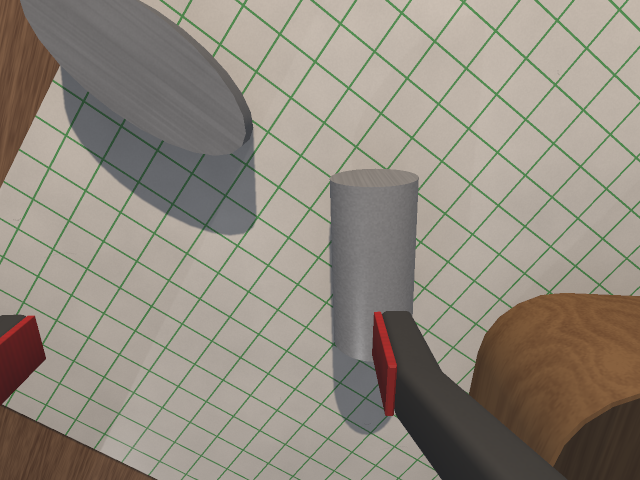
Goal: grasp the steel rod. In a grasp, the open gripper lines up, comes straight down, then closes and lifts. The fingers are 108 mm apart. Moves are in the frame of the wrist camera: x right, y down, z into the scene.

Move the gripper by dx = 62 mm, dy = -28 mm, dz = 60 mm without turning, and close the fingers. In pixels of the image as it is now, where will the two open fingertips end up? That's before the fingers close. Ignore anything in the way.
(258, 247) and (490, 245)

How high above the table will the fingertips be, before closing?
16 mm

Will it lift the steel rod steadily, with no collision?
Yes
